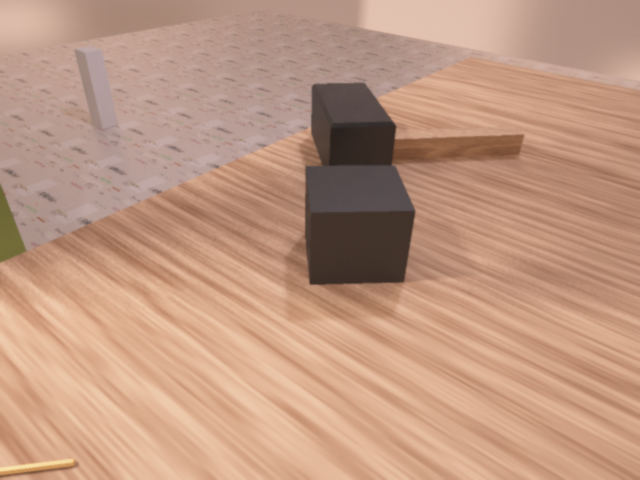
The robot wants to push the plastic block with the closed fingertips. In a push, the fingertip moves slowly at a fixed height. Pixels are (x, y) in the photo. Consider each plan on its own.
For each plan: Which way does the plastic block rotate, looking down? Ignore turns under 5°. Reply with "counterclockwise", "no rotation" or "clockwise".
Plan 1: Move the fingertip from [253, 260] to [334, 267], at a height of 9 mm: counterclockwise
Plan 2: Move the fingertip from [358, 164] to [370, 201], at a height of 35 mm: clockwise
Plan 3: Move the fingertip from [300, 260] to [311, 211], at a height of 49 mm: clockwise
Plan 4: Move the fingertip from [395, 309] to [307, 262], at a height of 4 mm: clockwise
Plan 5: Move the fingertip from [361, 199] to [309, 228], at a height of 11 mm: counterclockwise
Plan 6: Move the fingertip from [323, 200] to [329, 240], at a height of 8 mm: counterclockwise
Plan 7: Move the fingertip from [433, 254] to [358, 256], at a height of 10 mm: clockwise
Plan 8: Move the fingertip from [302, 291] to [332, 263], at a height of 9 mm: clockwise
